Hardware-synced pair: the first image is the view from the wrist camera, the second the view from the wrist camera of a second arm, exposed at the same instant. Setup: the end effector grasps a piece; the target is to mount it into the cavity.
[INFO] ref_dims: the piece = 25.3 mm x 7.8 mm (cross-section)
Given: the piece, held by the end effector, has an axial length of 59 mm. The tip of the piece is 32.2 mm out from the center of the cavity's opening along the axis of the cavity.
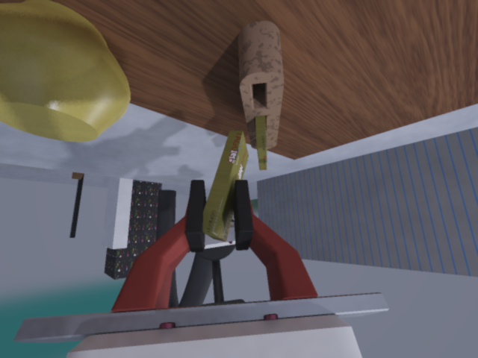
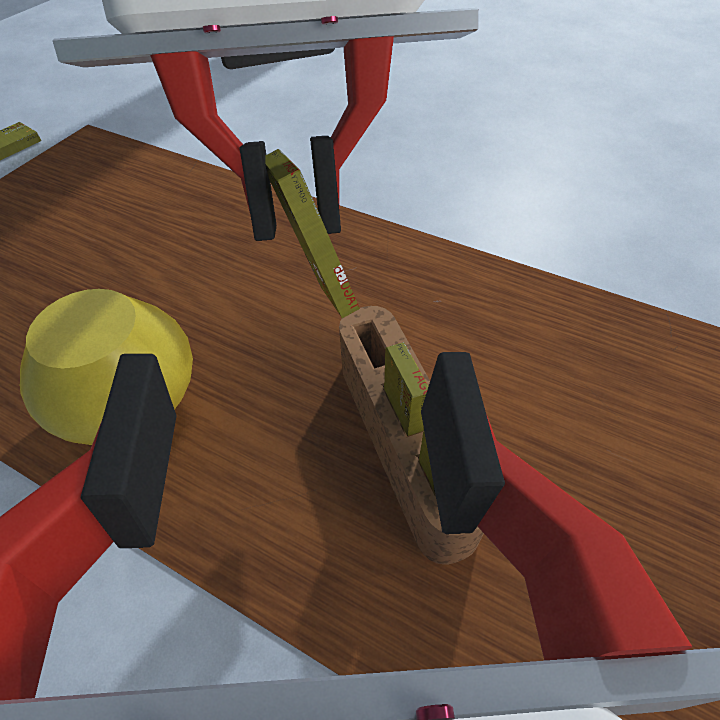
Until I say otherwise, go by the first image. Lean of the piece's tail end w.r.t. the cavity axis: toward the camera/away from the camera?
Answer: Toward
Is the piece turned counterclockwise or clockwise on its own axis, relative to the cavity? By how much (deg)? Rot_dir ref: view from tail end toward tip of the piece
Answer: Counterclockwise, 4°
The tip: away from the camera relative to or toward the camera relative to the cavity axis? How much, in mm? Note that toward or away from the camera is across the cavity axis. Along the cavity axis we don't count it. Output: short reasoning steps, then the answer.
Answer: The first image: tip at (240, 143), cavity at (259, 97)
The second image: tip at (340, 298), cavity at (372, 343)
Let g be the gap along the axis, d the offset away from the first image's camera, and s the offset to the right in the first image
s ≈ -13.5 mm
In the first image it looks 25.2 mm out along the axis: 0.82 g + 0.58 d + 0.03 s = 25.2
In the second image it looks 18.0 mm out along the axis: 0.63 g - 0.74 d + 0.24 s = 18.0
Solving: g = 32.2 mm, d = -1.3 mm
Answer: Toward, 1.3 mm
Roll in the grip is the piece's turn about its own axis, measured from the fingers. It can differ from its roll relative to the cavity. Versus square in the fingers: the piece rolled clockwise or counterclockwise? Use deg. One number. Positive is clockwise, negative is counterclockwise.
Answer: -16
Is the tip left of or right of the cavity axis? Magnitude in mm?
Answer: Left, 13.5 mm
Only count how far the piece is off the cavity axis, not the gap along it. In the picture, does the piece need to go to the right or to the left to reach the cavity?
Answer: It needs to go to the right.
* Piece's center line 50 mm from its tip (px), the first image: (218, 219)
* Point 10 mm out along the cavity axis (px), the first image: (259, 111)
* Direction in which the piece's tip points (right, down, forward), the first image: [0.23, -0.89, 0.39]
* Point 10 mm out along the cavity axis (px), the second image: (372, 328)
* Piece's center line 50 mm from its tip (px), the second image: (289, 188)
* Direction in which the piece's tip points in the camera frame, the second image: [0.32, 0.67, 0.67]
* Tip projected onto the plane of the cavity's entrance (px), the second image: (343, 348)
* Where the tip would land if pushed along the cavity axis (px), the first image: (238, 98)
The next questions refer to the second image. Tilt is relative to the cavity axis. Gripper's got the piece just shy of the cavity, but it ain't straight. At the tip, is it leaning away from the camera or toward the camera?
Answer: Toward
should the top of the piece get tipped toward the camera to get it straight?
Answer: yes
